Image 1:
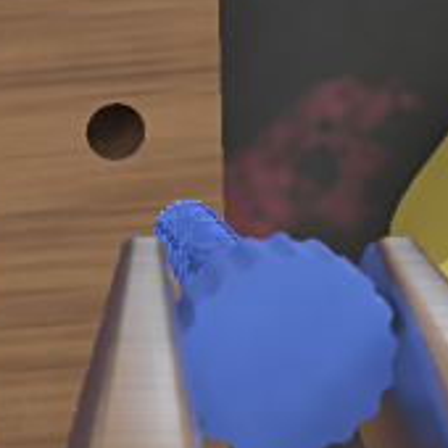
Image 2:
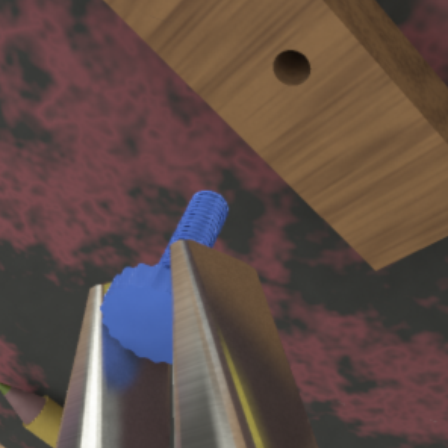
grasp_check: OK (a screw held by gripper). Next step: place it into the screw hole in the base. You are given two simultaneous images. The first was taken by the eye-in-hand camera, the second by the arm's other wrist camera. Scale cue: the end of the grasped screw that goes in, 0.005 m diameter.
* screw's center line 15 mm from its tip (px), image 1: (250, 312)
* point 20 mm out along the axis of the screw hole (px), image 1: (153, 190)
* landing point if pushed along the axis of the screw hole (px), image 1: (108, 113)
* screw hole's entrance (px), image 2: (291, 68)
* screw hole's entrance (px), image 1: (115, 132)

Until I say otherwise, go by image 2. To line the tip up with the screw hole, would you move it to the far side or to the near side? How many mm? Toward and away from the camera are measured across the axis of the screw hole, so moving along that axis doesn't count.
0 mm

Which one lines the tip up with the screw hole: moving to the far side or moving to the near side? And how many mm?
0 mm
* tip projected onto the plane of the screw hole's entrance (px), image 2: (279, 61)
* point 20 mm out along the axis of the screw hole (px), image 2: (258, 140)
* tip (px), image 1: (186, 231)
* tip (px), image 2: (210, 205)

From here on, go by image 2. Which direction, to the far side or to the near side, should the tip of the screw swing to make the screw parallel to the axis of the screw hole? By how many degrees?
2 degrees to the near side

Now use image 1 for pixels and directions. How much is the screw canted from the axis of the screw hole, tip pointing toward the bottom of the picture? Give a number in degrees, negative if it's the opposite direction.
+1
